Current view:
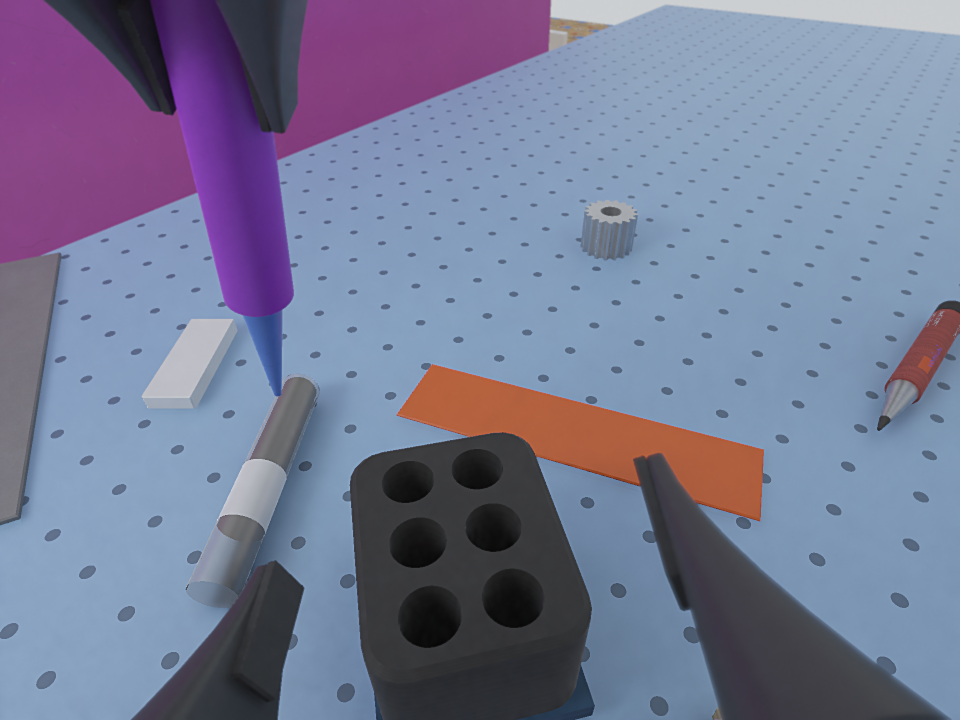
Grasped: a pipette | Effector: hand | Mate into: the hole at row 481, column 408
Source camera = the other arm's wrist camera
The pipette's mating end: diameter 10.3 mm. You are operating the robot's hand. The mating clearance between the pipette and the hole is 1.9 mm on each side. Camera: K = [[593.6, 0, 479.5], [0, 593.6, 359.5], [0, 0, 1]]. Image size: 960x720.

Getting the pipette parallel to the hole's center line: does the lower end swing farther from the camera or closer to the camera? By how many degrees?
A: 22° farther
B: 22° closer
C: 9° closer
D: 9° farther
C
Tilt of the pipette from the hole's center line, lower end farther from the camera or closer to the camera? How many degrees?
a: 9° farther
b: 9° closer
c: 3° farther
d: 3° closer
a
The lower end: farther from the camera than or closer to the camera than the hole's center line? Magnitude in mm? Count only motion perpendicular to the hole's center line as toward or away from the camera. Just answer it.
31.0 mm farther
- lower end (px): (277, 393)
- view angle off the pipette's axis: 40°
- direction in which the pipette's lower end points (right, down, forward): [-0.13, 0.68, 0.72]
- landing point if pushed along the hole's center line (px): (288, 428)
